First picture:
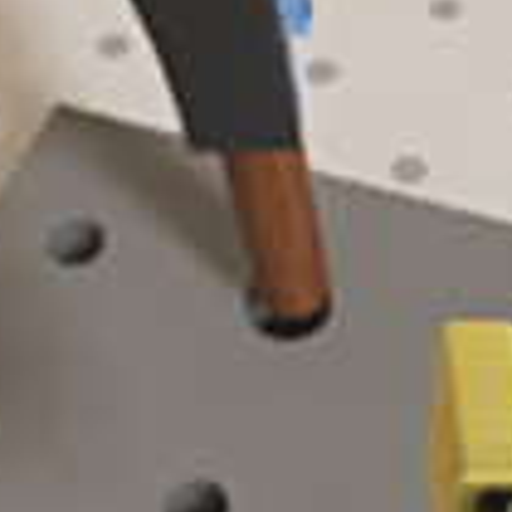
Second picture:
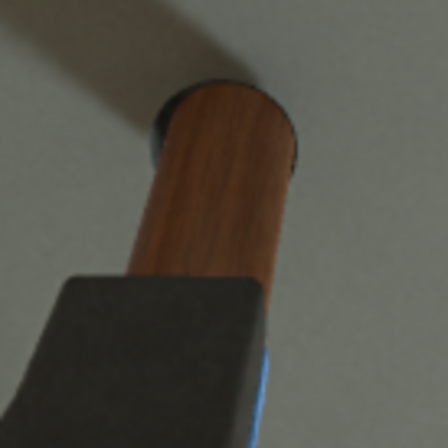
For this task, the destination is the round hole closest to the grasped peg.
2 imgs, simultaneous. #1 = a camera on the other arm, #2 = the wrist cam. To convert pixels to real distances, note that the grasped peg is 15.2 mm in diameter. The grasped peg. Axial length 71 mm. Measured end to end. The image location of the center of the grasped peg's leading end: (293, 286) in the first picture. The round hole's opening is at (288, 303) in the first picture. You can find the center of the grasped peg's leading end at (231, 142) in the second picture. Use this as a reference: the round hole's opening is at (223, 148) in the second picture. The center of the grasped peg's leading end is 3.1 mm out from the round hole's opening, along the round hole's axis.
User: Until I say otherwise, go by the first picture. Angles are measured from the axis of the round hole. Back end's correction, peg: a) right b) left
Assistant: a
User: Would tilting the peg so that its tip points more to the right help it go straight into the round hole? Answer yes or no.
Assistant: no
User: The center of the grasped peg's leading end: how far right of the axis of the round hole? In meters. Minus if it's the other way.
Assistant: 0.0014
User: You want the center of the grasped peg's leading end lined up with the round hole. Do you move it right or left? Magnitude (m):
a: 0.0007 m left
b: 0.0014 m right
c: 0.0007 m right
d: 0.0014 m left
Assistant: d
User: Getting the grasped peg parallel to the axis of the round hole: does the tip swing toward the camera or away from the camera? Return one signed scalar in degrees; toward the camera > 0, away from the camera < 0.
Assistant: -1
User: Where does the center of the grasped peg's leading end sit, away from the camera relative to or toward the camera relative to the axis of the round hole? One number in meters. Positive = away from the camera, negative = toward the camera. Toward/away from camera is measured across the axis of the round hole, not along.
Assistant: 0.0020
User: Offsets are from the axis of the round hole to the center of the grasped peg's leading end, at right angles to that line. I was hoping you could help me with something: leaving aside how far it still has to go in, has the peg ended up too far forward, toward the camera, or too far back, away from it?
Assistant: back
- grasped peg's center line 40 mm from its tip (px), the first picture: (264, 159)
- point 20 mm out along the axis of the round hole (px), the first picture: (282, 245)
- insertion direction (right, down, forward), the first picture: [0.04, 0.54, 0.84]
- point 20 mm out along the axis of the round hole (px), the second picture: (219, 226)
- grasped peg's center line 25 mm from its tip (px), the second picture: (208, 243)
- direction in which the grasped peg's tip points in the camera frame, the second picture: [-0.01, -0.59, 0.81]
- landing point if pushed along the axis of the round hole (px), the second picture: (231, 131)
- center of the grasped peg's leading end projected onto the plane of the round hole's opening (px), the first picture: (294, 294)
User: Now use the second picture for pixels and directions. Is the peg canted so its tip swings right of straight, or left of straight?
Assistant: Right
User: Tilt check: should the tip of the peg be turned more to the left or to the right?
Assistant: left
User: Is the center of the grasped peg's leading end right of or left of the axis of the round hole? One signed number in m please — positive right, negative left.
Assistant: 0.0009
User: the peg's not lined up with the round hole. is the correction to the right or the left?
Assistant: to the left
